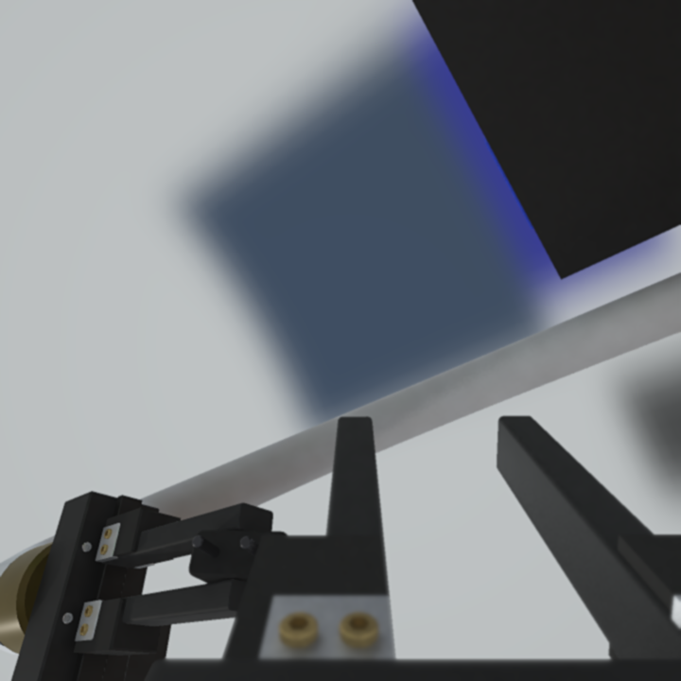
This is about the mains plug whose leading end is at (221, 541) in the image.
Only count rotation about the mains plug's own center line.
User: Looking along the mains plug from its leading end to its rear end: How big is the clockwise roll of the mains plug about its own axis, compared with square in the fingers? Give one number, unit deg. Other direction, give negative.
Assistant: 2
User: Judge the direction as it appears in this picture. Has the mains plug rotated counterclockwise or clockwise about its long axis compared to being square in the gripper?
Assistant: Clockwise
